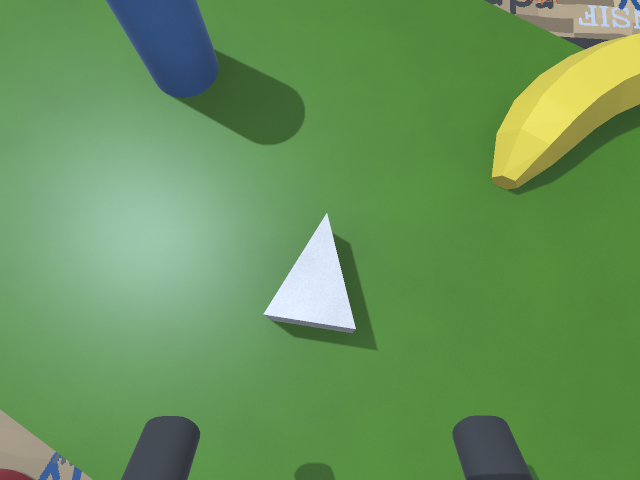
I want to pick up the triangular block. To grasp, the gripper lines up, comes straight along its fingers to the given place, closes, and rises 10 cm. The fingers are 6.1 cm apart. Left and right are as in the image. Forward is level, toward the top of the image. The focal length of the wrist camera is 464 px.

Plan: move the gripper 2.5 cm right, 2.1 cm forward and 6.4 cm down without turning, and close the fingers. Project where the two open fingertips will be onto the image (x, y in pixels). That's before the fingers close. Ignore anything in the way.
(312, 348) and (469, 348)

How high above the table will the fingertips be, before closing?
1.1 cm

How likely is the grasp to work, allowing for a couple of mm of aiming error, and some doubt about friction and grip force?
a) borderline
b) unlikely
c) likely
b
